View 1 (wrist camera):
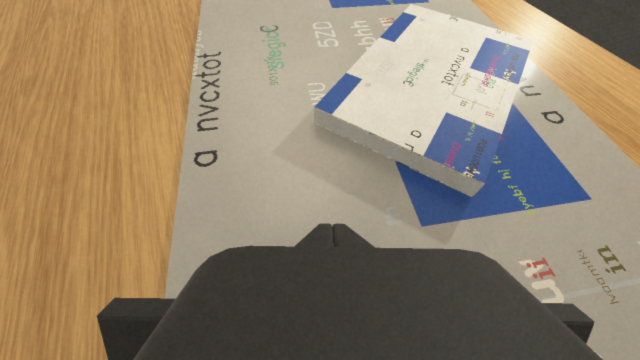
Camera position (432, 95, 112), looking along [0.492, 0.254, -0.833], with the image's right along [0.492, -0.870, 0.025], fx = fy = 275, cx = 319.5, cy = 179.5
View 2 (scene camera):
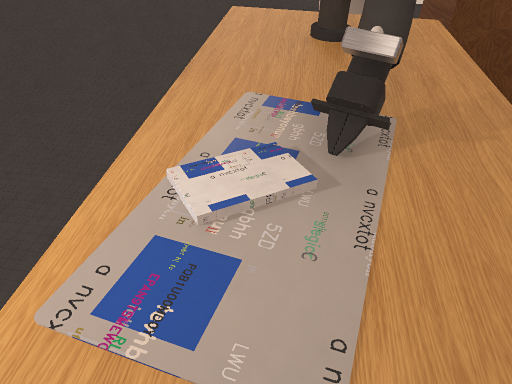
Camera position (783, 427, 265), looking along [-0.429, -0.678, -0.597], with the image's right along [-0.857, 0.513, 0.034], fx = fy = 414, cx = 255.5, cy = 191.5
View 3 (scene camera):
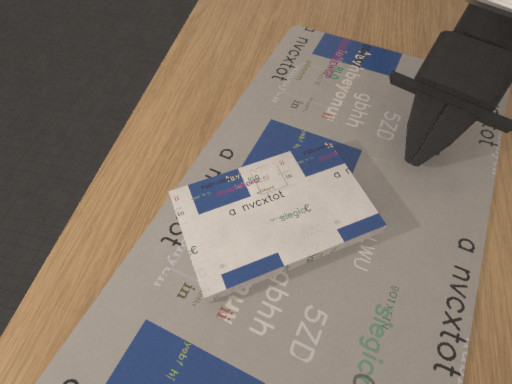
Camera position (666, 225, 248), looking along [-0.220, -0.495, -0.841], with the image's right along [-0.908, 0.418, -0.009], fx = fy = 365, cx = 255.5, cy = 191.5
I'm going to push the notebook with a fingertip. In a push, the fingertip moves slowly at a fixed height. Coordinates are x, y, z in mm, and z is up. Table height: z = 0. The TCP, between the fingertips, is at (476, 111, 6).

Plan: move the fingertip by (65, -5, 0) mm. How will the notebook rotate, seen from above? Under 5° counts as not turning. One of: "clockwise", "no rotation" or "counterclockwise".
no rotation

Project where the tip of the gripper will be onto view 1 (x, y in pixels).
(397, 133)

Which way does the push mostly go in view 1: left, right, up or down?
up

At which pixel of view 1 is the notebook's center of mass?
(434, 77)

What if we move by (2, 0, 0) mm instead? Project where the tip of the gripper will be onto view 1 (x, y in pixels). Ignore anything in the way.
(334, 225)

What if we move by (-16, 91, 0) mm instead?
(143, 166)
